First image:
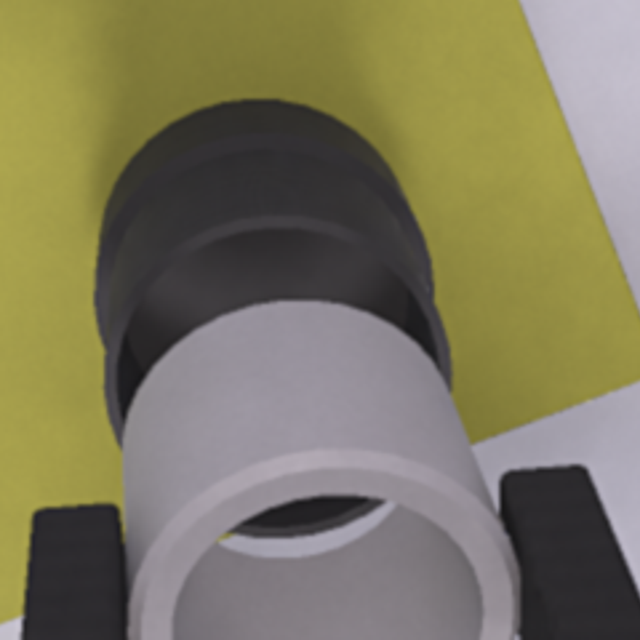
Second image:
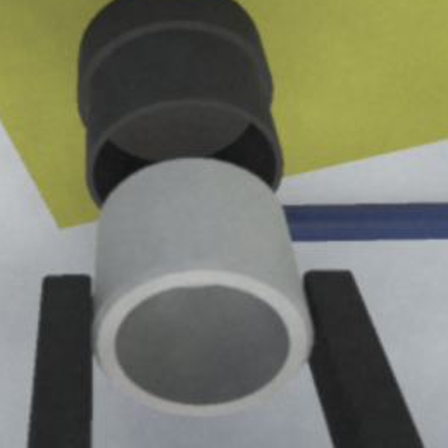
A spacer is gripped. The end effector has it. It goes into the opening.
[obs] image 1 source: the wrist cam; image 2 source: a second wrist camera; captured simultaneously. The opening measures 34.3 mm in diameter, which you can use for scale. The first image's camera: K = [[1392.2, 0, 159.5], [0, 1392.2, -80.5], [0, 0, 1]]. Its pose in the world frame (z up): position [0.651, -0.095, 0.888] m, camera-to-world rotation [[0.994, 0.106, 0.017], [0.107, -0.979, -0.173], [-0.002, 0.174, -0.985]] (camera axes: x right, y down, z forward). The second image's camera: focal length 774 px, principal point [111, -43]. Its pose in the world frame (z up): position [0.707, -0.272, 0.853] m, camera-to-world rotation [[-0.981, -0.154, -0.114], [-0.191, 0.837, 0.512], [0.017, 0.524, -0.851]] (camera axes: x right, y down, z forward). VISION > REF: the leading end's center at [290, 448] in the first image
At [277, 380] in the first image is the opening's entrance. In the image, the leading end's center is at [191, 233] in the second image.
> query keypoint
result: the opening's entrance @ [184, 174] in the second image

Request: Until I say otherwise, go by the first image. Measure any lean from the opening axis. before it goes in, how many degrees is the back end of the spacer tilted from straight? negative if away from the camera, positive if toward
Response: -7°
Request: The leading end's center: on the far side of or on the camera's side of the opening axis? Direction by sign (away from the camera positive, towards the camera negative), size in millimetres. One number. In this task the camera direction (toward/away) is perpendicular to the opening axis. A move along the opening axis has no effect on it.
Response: 0
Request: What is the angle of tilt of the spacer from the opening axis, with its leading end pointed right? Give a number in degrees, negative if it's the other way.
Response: -2
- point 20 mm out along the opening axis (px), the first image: [295, 490]
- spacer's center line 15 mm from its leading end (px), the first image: [314, 561]
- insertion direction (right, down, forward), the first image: [0.00, -0.17, 0.98]
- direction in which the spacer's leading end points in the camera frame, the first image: [-0.05, -0.28, 0.96]
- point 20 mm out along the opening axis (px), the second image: [196, 267]
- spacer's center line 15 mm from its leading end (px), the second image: [198, 306]
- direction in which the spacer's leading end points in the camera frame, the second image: [0.02, -0.42, 0.91]
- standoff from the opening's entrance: 13 mm
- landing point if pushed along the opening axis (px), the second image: [183, 174]
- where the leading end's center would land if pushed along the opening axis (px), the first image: [278, 379]
